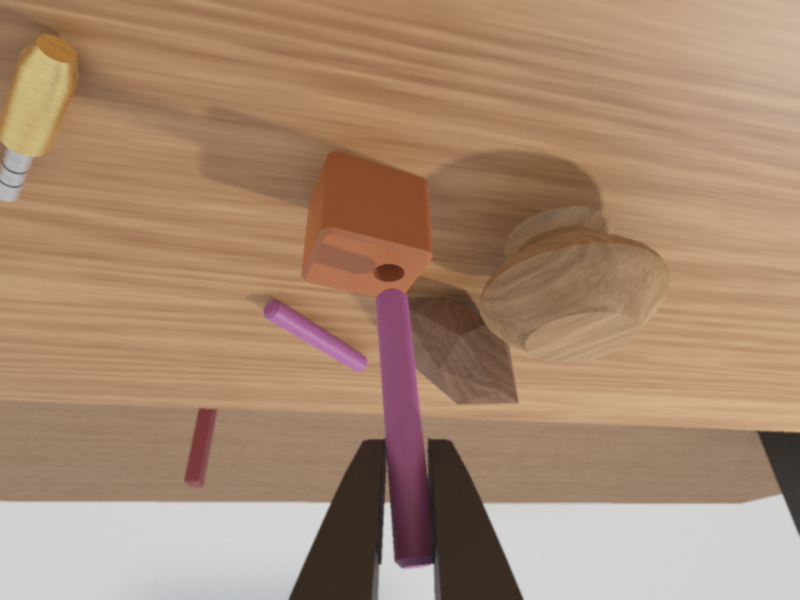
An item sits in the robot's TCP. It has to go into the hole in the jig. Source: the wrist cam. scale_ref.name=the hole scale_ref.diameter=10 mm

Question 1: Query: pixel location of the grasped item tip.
[391, 294]
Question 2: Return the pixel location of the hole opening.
[388, 273]
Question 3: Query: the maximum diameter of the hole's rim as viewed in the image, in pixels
32 px
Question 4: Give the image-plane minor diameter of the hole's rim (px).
18 px
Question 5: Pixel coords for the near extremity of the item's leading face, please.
[391, 288]
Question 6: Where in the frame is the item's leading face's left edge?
[380, 295]
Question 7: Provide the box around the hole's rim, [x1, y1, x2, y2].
[373, 263, 404, 282]
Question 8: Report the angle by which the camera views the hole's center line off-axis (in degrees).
55 degrees
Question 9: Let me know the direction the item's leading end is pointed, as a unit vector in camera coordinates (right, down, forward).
[-0.10, -0.83, 0.54]
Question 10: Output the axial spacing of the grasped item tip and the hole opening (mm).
7.8 mm
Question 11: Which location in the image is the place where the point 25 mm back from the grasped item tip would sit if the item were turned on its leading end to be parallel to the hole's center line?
[391, 369]
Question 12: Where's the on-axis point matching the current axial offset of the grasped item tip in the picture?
[389, 294]
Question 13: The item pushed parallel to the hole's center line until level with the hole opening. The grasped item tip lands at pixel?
[391, 273]
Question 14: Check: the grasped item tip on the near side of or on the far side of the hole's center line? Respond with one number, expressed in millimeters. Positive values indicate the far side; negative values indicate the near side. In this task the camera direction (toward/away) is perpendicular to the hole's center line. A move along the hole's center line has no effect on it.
0.3
